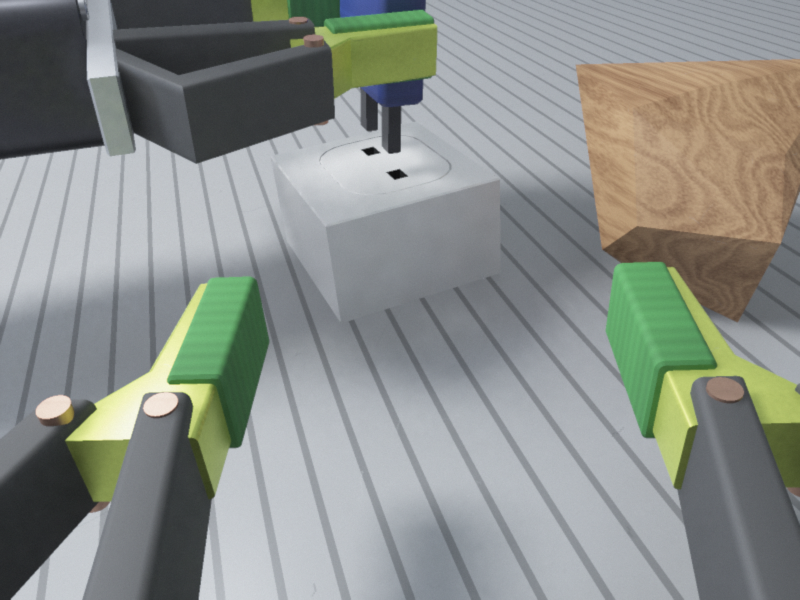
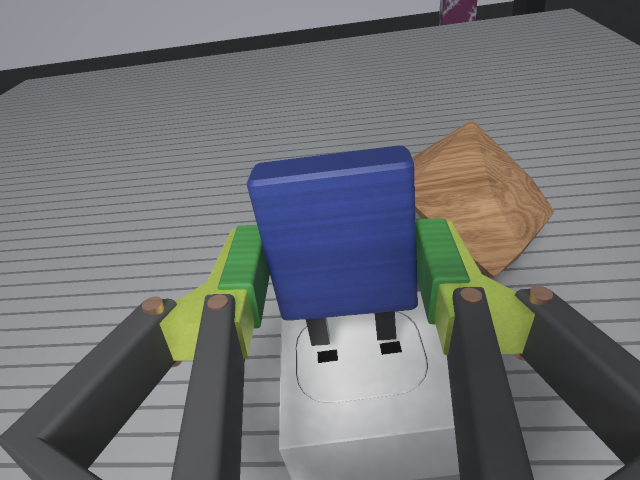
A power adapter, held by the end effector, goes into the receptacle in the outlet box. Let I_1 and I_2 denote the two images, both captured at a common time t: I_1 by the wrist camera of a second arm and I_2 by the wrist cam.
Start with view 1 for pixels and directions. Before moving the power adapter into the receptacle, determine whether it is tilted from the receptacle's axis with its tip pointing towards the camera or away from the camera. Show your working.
If it were straight, the power adapter would be seen about 69° from end-on
It's seen about 71° from end-on
Its top leans 71 - 69 = 2° away from the camera, so its tip points towards the camera
Final answer: Towards

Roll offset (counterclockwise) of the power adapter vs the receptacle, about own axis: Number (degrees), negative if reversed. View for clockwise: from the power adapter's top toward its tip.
-4

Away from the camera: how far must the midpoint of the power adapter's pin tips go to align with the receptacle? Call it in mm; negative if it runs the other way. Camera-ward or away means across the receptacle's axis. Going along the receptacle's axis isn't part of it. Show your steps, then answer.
View 1: tip at [379, 139], receptacle at [383, 162]
View 2: tip at [353, 339], receptacle at [359, 352]
Let g be the gap along the axis, d the offset away from view 1's camera, and s the offset to the right in view 1
s ≈ -0.4 mm
In view 1 it looks 7.2 mm out along the axis: 0.92 g + 0.39 d = 7.2
In view 2 it looks -1.3 mm across the axis (right is positive): -0.95 d + 0.32 s = -1.3
Solving: g = 7.3 mm, d = 1.2 mm
Final answer: -1.2

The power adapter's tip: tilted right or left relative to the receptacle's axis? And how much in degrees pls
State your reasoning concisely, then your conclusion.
Tip at [379, 139]
30 mm back along its center line: [379, 39]
If it were straight, that would be at [369, 41]
The difference has a component of 10.4 px right
At about 3.43 px/mm, that's 10.4 / 3.43 = 3.0 mm
Its top leans asin(3.0 / 30) = 6° that way, so its tip points left
Final answer: 6 degrees left
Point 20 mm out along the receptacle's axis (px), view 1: [377, 100]
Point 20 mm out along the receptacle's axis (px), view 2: [354, 313]
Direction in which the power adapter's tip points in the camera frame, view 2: [0.14, 0.83, 0.54]
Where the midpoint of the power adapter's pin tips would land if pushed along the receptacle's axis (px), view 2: [355, 352]
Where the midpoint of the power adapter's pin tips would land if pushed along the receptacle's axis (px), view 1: [382, 160]

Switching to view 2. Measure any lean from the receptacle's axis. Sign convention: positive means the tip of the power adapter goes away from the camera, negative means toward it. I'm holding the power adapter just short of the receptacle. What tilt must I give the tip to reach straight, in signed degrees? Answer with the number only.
6

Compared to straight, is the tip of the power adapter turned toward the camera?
Yes
